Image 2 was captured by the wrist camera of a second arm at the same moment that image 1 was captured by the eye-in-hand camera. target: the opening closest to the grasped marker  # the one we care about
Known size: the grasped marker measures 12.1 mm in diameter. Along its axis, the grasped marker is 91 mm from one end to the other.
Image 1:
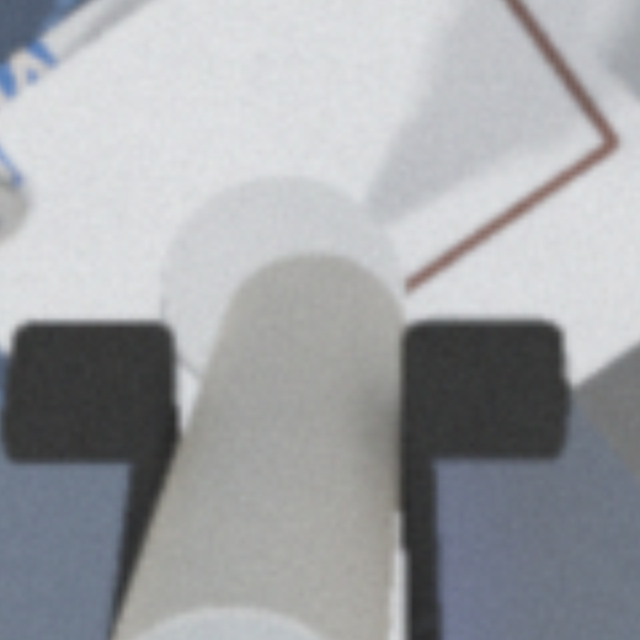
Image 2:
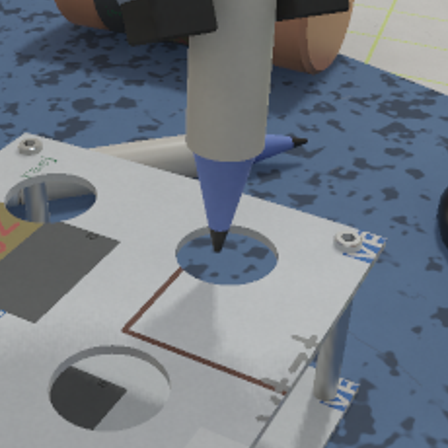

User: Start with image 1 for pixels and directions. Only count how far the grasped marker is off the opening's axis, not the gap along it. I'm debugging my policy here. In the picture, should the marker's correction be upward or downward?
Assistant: Downward

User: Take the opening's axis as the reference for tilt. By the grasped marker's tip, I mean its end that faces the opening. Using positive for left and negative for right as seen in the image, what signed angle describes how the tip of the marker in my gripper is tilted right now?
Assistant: -2°

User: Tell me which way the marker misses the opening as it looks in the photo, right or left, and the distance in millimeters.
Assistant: Right, 3 millimeters

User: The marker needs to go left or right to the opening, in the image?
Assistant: Left

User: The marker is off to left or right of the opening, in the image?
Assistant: Right
